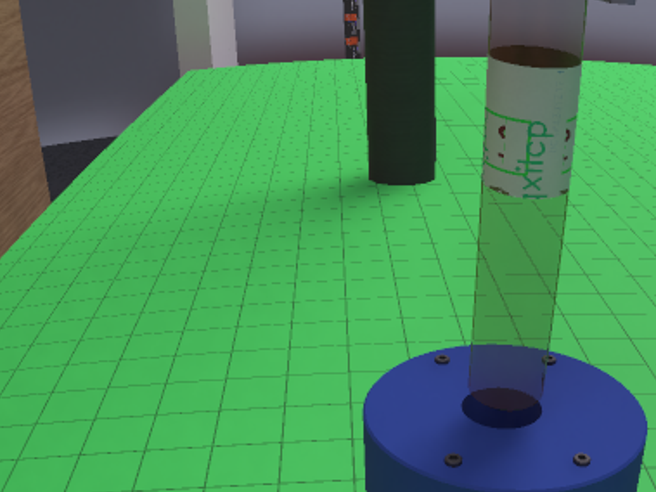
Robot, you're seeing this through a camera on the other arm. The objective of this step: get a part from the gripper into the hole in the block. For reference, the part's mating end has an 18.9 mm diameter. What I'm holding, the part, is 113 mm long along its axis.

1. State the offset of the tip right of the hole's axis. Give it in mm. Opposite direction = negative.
0.6
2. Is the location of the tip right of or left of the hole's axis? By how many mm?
Right, 0.6 mm
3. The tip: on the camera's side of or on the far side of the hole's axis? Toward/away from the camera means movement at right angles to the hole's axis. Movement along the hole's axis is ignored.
Camera's side
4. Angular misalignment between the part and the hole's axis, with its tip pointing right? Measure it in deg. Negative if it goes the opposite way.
-2.0
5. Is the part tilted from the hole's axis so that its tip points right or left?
Left
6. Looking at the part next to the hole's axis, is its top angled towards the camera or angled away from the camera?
Towards
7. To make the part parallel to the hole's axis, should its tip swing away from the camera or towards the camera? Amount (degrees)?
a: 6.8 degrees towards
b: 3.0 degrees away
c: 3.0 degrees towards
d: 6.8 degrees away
a
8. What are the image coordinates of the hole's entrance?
(501, 407)
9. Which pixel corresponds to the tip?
(505, 390)
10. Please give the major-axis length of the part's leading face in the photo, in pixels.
67 px
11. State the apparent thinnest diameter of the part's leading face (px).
40 px
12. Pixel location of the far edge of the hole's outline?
(503, 387)
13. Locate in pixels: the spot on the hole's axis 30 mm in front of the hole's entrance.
(508, 301)
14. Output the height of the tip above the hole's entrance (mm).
7.9 mm
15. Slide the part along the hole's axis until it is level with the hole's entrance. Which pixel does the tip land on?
(503, 417)
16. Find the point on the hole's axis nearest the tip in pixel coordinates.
(503, 380)
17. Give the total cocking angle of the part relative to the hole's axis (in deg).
7.1 degrees
